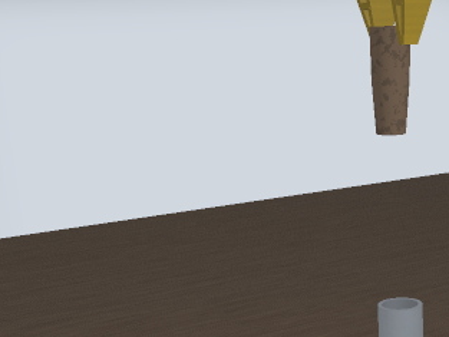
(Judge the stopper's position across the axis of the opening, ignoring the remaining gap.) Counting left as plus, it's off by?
1.4 mm
